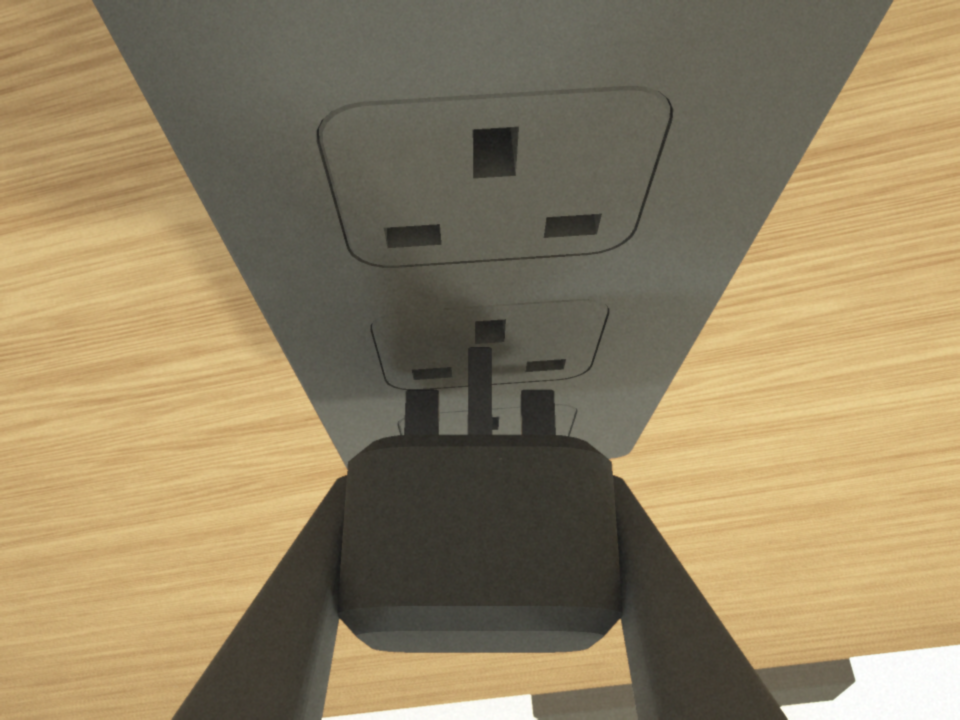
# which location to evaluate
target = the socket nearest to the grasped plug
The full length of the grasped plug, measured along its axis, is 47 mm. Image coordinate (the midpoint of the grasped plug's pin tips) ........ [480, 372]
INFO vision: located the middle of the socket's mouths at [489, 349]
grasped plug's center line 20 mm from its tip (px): [480, 479]
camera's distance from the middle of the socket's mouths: 14.9 cm
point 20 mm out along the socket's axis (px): [499, 454]
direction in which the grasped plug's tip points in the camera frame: [0.00, -0.91, 0.41]
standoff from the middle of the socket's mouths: 3.9 mm
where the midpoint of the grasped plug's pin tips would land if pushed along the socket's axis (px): [478, 353]
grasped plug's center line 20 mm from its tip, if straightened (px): [488, 479]
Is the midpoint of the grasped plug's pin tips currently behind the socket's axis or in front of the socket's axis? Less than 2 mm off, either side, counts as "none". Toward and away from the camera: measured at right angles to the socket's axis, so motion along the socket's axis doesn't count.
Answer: none
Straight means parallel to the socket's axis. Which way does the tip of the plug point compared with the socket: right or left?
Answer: Right
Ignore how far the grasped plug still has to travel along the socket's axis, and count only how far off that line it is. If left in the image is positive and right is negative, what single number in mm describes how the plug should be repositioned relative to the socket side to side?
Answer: -2.1 mm
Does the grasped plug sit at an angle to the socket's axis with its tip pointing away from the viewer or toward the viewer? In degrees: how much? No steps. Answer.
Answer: 1 degree away
